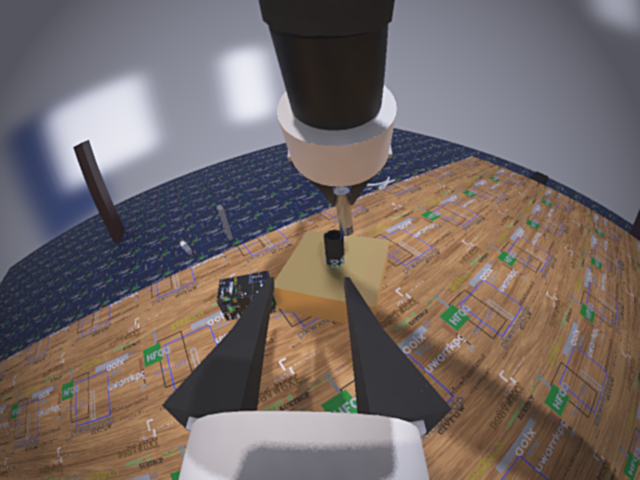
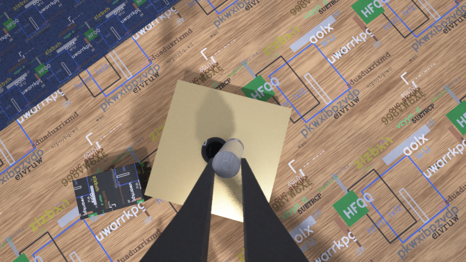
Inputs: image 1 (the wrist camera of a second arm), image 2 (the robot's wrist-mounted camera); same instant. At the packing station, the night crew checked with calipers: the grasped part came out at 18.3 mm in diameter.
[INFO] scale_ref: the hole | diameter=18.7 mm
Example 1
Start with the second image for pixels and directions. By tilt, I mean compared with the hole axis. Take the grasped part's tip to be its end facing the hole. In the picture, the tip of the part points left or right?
right
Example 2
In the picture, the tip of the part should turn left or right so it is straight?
left
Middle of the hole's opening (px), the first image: (333, 234)
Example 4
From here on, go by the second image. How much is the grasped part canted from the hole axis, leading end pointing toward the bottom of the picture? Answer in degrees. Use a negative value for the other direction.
-11
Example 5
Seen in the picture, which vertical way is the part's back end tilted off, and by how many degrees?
Down, 11°
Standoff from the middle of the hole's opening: 3.2 mm
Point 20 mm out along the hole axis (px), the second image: (213, 151)
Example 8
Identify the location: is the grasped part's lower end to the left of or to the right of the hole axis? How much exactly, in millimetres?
Right, 17.7 mm
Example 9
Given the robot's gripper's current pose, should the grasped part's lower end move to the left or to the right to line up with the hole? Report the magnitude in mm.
Left, 17.7 mm
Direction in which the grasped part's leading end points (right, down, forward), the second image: [0.08, -0.10, 0.99]
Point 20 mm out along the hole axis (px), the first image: (332, 222)
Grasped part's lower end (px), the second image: (234, 147)
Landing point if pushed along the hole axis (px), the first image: (347, 233)
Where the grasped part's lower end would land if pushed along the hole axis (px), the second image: (234, 147)
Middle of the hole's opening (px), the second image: (215, 151)
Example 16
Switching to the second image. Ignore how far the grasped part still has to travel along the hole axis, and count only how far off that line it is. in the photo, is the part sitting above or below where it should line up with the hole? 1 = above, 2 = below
1
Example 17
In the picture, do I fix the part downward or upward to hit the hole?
Fix it downward in the picture.
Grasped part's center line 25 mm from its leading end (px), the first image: (345, 217)
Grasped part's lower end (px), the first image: (346, 231)
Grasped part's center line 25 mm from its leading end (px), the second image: (231, 153)
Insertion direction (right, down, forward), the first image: [0.10, 0.80, 0.60]
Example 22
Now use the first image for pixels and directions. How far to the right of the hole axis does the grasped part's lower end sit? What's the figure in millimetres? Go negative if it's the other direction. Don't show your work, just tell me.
17.8
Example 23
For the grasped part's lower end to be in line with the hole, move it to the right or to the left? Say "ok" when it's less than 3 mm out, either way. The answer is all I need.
Left
